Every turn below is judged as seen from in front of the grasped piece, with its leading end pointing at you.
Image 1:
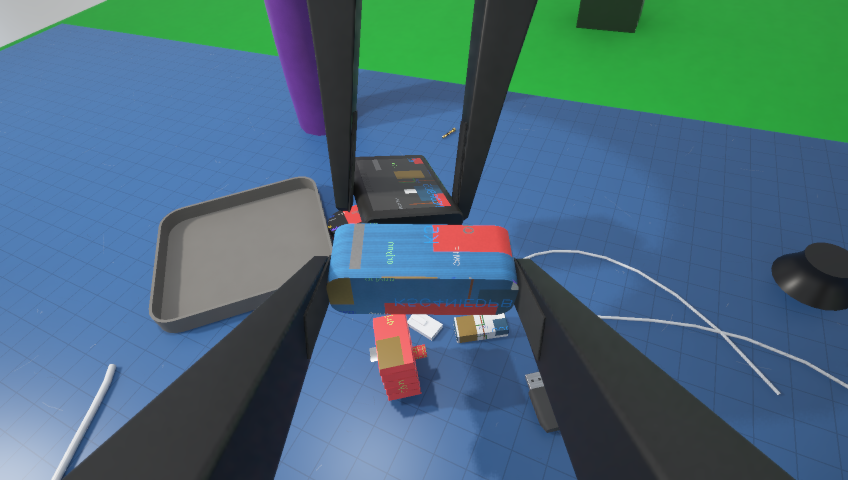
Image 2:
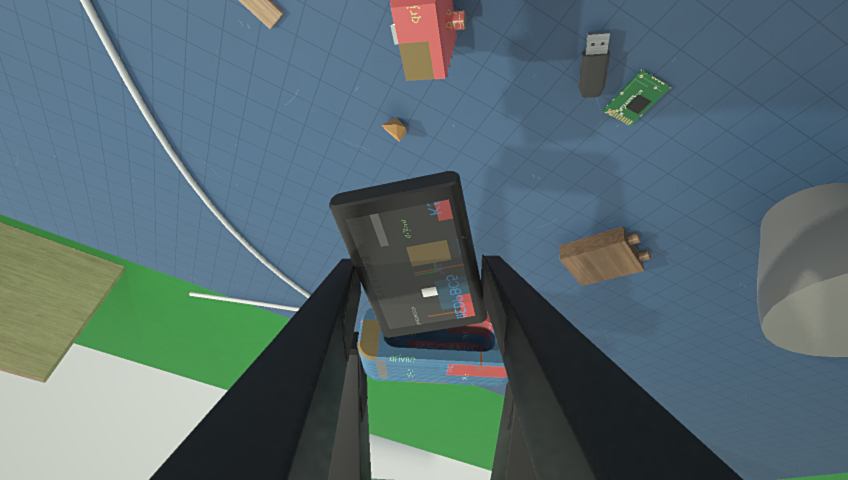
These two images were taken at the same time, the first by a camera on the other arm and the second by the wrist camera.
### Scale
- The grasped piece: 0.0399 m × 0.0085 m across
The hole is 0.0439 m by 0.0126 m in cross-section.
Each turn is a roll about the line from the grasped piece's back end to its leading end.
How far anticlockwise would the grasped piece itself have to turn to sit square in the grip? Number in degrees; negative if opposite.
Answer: -2.1
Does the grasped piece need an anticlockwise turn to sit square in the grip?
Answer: no
